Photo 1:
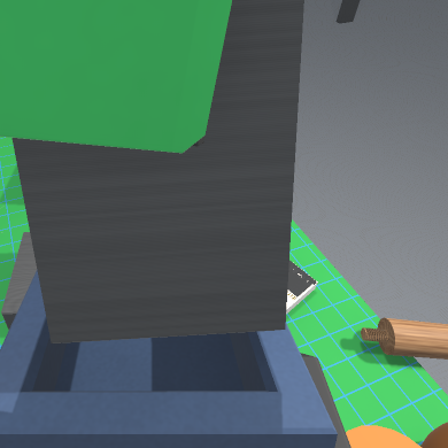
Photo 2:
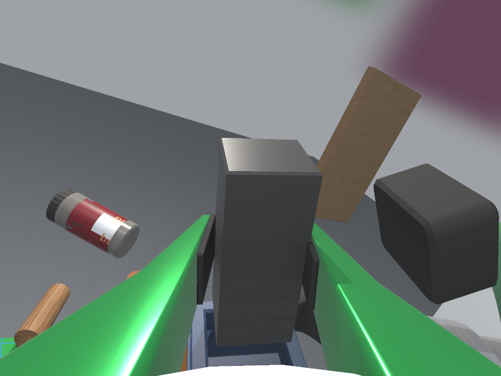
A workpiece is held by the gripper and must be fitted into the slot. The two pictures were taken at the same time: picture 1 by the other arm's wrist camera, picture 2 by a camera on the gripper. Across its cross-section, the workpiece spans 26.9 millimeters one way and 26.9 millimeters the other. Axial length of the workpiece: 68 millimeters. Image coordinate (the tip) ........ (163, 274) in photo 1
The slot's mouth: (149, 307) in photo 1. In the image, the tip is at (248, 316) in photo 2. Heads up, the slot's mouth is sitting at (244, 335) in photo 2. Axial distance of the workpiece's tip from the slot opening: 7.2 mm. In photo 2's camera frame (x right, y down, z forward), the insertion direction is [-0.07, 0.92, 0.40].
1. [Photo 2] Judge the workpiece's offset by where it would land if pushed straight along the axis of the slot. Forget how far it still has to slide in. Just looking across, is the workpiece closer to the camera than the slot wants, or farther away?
farther away
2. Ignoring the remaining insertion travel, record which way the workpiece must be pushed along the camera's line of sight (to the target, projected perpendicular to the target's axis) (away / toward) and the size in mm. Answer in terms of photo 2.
Toward, 2.3 mm
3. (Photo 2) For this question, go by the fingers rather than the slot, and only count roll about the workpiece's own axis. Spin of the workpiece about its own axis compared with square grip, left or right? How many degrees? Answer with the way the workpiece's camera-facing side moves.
10° right
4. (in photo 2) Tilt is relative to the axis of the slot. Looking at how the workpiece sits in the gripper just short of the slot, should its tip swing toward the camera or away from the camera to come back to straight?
Its tip should swing 4° toward the camera.
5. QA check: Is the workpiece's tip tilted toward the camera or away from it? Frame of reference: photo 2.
The tip is tilted 4° away from the camera.
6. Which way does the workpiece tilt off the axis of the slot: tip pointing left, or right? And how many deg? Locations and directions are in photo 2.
1° left
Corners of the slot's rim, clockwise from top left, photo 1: (73, 257), (225, 257), (267, 385), (31, 385)
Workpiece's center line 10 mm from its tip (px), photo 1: (159, 212)
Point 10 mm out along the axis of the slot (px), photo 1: (149, 251)
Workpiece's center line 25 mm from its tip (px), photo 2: (254, 265)
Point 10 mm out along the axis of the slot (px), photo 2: (246, 315)
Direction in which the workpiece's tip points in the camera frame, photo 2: [-0.08, 0.89, 0.46]
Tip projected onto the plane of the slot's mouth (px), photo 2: (247, 331)
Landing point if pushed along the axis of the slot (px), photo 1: (162, 314)
